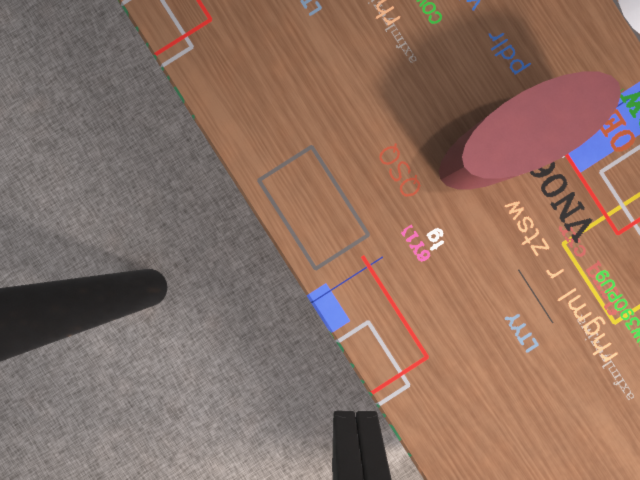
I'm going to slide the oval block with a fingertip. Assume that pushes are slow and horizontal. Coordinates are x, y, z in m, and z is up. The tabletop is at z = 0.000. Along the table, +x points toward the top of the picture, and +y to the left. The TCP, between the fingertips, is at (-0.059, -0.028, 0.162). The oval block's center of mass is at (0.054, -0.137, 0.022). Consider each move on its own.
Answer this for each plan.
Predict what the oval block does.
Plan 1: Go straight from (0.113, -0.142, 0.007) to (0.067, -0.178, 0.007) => It slides, and turns clockwise by about 50° (seen from above).
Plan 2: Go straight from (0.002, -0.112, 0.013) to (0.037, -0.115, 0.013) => It slides, and turns clockwise by about 15° (seen from above).
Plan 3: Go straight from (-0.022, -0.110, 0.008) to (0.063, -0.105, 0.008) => It slides, and turns clockwise by about 45° (seen from above).
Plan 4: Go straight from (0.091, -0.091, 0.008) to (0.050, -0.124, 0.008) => It slides, and turns counterclockwise by about 45° (seen from above).
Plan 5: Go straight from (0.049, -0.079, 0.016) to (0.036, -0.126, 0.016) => It slides, and turns counterclockwise by about 35° (seen from above).
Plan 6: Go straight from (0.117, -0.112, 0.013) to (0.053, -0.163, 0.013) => It slides, and turns clockwise by about 40° (seen from above).
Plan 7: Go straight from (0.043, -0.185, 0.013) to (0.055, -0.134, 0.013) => It slides, and turns counterclockwise by about 10° (seen from above).
